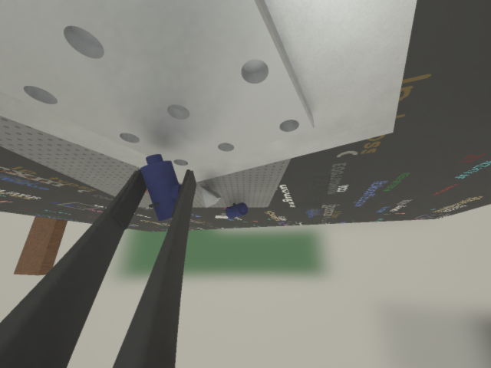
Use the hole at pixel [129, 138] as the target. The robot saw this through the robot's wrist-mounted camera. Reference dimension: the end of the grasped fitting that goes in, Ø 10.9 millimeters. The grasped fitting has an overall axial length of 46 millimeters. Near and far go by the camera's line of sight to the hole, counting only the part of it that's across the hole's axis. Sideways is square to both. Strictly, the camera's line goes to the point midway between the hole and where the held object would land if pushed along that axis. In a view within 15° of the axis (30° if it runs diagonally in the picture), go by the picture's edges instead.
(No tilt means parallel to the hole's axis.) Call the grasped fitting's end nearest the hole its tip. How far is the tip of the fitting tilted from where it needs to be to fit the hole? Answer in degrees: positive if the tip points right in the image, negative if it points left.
-27.1°

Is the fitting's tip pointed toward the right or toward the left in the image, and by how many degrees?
Toward the left, 27.1°

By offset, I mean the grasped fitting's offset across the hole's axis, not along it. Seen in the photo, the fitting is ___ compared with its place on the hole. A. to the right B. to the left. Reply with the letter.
A

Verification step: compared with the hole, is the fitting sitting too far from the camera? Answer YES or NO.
YES

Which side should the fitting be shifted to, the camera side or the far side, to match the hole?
The camera side, 5.0 mm.

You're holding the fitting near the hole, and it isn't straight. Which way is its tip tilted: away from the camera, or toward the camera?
toward

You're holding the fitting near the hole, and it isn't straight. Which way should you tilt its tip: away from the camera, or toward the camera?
away

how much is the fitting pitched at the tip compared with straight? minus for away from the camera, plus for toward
+11.1°
